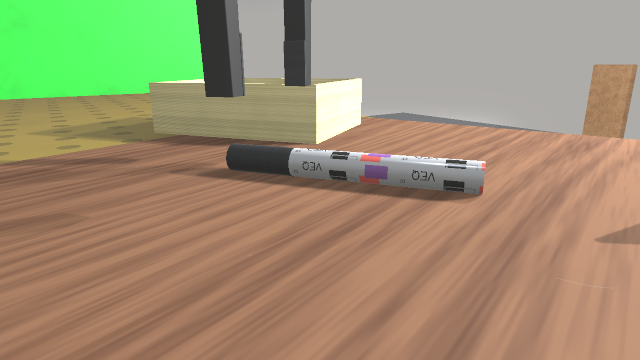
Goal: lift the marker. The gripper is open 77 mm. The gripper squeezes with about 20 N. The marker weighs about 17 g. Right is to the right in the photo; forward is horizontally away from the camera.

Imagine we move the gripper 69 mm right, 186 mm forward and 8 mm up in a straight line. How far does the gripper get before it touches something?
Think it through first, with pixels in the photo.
Path of the gripper's tip: [268, 90] to [361, 68]
Height above the table: 48 mm to 56 mm
Nothing is in the way.
Answer: All the way
